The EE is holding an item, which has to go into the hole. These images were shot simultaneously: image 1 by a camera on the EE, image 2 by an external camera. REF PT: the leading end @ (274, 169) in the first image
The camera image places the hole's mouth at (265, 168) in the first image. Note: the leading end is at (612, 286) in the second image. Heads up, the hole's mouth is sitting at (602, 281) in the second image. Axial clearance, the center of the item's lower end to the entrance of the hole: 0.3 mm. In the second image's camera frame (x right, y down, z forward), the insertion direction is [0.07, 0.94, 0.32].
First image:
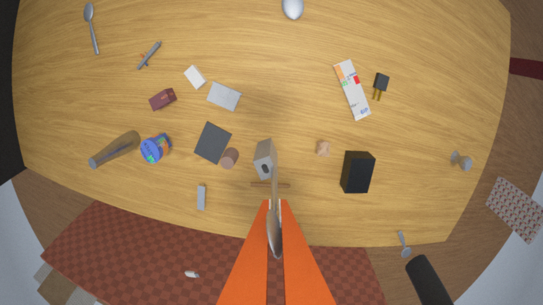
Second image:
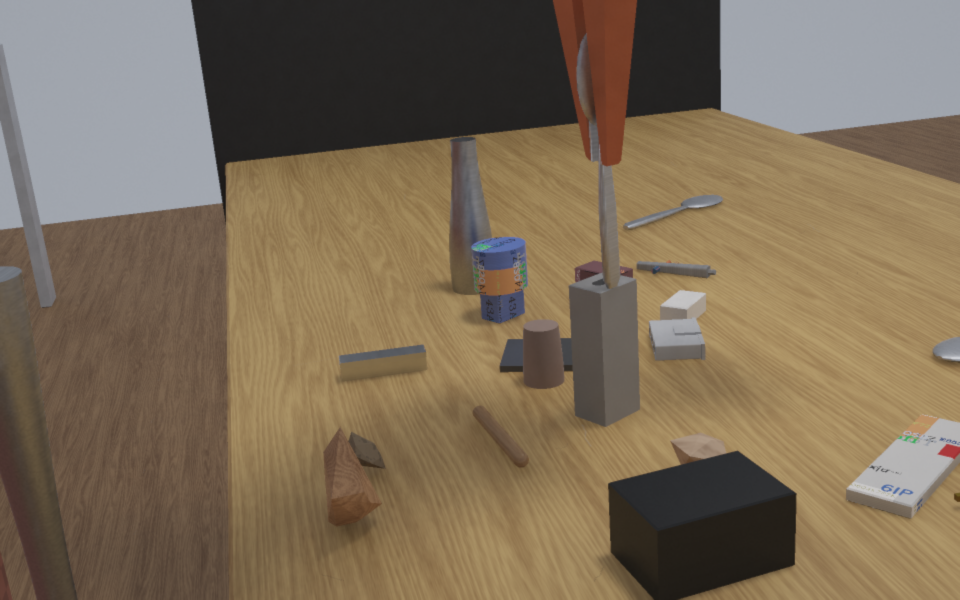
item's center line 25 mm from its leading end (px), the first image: (274, 181)
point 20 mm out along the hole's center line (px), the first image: (264, 177)
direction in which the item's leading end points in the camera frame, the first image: [0.00, -0.41, 0.91]
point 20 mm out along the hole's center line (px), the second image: (601, 239)
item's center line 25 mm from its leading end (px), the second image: (608, 233)
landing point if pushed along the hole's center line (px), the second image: (612, 287)
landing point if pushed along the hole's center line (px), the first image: (274, 169)
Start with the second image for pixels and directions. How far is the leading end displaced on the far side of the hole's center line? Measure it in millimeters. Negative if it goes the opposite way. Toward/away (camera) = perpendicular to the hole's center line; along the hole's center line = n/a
-8
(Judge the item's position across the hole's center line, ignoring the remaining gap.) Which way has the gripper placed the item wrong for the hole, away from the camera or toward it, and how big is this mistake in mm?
Toward the camera, 8 mm.
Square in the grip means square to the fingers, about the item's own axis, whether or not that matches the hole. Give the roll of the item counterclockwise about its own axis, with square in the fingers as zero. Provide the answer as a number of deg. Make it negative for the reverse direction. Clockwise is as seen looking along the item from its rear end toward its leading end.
21
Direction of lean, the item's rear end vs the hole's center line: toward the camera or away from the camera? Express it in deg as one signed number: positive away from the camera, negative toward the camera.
-2
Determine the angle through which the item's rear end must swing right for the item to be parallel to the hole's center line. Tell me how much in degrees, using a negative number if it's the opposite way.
1
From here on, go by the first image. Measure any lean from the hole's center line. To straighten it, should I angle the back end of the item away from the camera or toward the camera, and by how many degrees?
Toward the camera, 2 degrees
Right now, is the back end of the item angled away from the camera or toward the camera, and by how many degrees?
Away from the camera, 2 degrees
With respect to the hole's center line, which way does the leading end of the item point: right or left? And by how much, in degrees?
1° left
